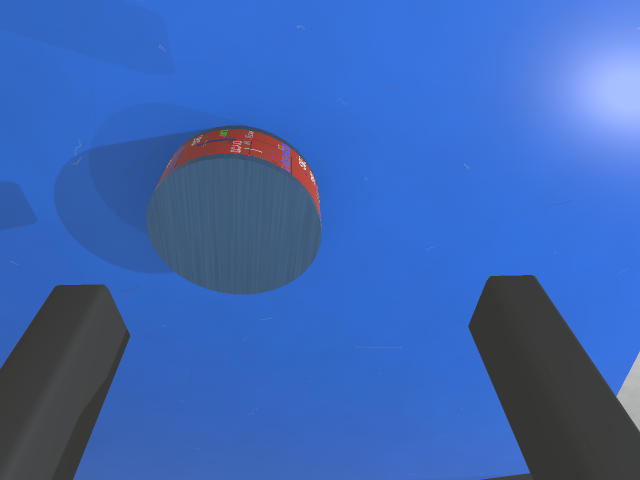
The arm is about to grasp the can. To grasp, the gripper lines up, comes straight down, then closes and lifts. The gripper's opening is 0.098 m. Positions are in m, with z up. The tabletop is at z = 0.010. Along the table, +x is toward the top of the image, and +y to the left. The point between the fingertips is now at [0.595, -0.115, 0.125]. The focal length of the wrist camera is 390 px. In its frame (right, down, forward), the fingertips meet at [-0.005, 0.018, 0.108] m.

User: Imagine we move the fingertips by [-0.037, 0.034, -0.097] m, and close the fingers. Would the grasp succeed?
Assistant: Yes.

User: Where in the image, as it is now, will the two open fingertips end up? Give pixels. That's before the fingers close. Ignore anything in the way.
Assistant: [143, 215] and [330, 212]

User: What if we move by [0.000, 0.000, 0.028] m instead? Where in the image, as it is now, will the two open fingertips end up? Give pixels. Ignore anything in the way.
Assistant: [77, 409] and [518, 393]

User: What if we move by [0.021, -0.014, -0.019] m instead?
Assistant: [174, 202] and [518, 198]

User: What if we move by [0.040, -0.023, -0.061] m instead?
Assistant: [218, 84] and [507, 85]

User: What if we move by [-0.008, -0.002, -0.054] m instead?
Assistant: [181, 215] and [428, 212]

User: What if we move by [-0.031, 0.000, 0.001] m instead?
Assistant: [151, 376] and [452, 366]

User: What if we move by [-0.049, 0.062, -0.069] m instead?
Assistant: [73, 270] and [277, 266]
